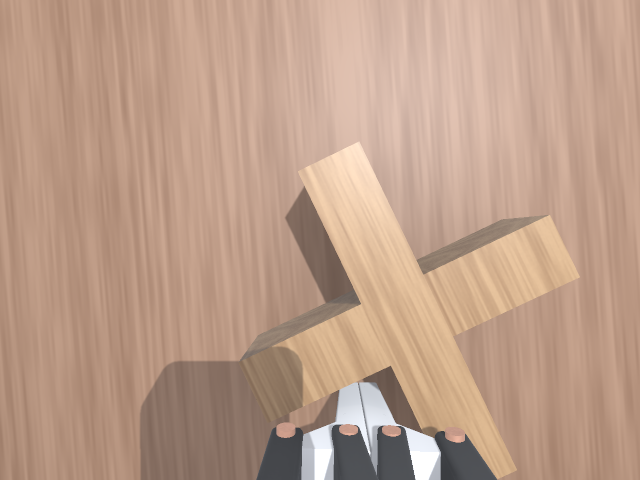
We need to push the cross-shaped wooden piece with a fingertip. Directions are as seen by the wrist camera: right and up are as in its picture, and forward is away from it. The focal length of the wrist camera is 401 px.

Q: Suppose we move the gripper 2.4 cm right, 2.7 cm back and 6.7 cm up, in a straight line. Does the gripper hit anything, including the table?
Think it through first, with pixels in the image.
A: Path of the gripper's tip: (358, 397) to (457, 190)
Height above the table: 0.5 cm to 3.0 cm
After 0.9 cm, a finger hits the cross-shaped wooden piece at (403, 390).
Answer: Yes.

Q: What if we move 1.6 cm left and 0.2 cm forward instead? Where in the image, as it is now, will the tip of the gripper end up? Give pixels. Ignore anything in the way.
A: (310, 395)
